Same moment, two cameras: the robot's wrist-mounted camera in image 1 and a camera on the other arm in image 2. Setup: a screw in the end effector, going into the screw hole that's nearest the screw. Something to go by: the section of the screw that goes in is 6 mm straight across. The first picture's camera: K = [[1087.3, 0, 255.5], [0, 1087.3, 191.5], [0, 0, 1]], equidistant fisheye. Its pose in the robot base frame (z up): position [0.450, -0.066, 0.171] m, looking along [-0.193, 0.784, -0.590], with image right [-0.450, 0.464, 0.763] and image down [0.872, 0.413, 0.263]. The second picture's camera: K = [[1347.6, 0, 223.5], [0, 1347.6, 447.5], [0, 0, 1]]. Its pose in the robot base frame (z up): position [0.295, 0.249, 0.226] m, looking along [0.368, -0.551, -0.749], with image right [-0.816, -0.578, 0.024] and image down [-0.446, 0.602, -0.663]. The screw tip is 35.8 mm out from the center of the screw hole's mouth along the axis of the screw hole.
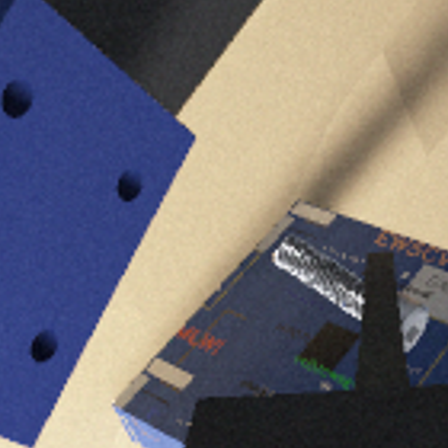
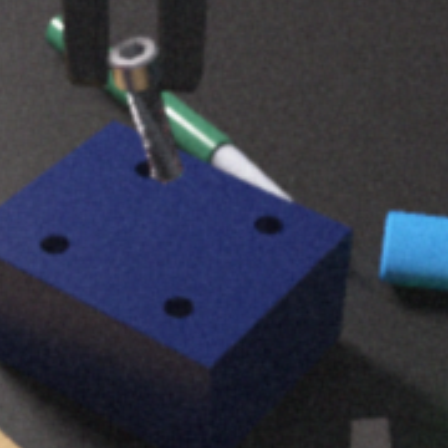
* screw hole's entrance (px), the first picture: (130, 184)
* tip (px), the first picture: (284, 248)
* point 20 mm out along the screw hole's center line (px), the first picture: (209, 214)
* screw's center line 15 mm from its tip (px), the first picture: (353, 294)
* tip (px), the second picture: (168, 173)
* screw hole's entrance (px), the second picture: (178, 307)
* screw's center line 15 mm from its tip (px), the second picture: (149, 107)
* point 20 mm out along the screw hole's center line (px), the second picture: (178, 232)
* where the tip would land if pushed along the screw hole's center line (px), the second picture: (169, 312)
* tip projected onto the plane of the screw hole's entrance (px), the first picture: (136, 192)
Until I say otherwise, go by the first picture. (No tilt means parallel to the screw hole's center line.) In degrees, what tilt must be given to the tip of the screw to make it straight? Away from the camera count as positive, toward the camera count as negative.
+6.3°
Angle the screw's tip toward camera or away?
away
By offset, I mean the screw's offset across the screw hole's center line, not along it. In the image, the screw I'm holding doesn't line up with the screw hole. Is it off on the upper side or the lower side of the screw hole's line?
lower
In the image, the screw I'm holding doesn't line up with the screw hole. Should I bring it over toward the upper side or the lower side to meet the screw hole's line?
upper
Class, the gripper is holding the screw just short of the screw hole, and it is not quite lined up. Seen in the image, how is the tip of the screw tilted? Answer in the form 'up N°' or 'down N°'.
up 11.6°
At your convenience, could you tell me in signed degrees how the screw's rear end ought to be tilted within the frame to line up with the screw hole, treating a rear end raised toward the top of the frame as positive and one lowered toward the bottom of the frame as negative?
+11.6°
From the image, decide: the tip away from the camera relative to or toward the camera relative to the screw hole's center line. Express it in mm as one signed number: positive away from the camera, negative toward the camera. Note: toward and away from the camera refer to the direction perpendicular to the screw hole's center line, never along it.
2.3
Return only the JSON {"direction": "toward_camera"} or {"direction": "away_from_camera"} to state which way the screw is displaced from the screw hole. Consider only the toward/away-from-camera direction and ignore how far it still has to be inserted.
{"direction": "away_from_camera"}
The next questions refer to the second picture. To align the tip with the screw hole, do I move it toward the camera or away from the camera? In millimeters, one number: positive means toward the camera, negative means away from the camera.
-1.7
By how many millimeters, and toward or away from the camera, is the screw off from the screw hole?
1.7 mm toward the camera.
